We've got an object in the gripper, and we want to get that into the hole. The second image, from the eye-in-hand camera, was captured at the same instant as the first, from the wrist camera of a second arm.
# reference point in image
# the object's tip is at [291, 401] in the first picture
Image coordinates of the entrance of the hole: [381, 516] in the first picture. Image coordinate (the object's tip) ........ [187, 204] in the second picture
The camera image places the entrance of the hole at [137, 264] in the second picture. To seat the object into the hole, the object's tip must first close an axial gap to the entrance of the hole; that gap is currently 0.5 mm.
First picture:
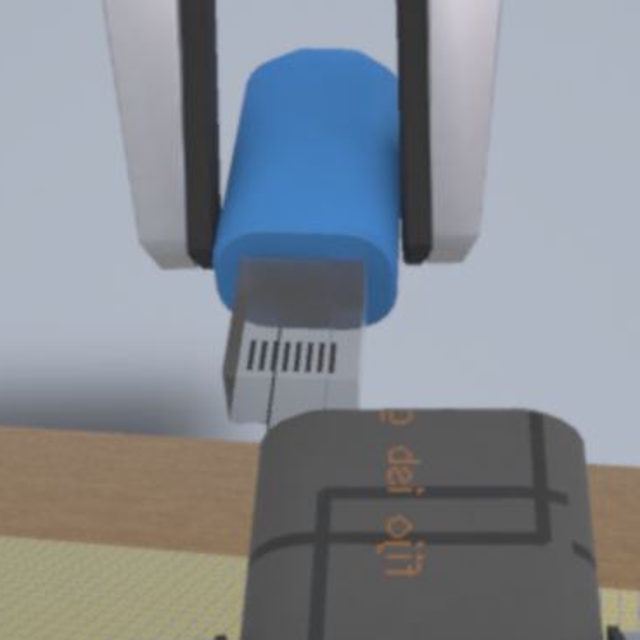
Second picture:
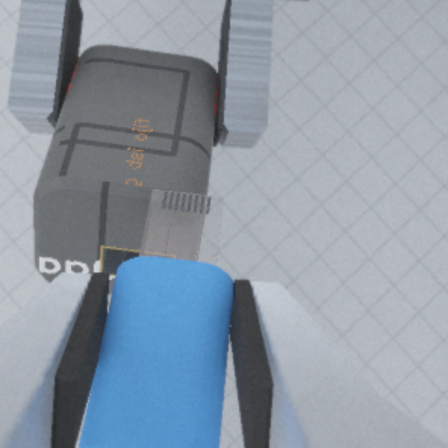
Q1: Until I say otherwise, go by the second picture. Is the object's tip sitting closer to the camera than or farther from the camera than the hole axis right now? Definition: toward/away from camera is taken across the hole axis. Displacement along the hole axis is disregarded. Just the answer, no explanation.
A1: closer
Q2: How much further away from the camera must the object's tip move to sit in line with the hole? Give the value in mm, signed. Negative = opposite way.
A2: 17.9
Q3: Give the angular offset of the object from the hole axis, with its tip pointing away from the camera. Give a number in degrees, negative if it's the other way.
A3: -3
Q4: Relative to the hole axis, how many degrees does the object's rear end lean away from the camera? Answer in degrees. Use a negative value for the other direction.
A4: 3
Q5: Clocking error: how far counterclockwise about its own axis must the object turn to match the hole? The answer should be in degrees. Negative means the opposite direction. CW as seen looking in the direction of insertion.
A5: -3
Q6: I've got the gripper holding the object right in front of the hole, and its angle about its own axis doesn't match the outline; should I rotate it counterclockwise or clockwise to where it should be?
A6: Rotate it 3° clockwise.
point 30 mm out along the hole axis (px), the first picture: [387, 295]
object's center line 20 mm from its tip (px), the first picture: [309, 248]
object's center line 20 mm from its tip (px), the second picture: [170, 312]
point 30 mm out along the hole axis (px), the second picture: [106, 428]
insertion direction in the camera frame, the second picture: [0.04, -0.62, 0.79]
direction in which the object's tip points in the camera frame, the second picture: [0.06, -0.66, 0.75]
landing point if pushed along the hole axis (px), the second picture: [187, 202]
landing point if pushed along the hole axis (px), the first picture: [291, 405]
